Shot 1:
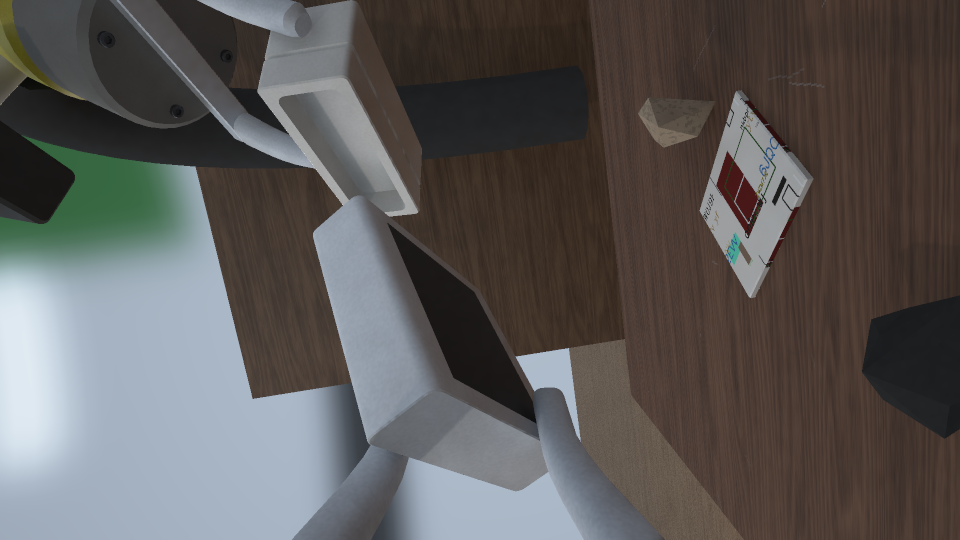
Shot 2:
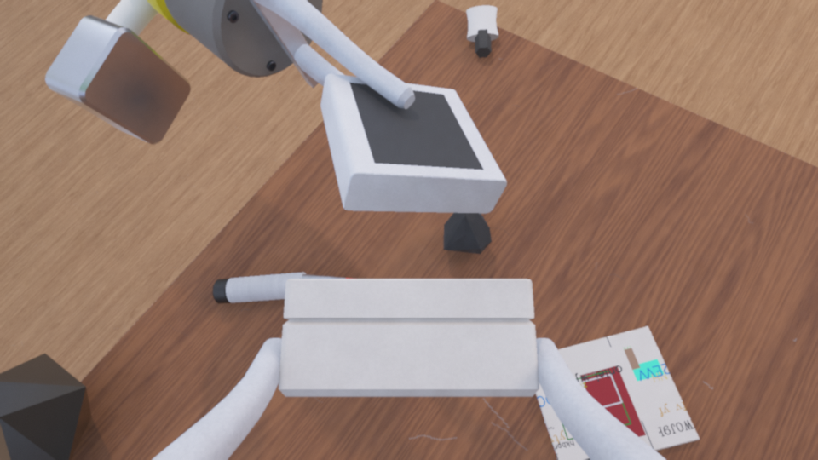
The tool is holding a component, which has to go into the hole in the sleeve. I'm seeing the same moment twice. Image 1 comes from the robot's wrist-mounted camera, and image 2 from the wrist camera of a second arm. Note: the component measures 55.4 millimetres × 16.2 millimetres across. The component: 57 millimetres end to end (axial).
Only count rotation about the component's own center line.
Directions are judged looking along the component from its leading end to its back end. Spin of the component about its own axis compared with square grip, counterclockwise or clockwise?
Clockwise
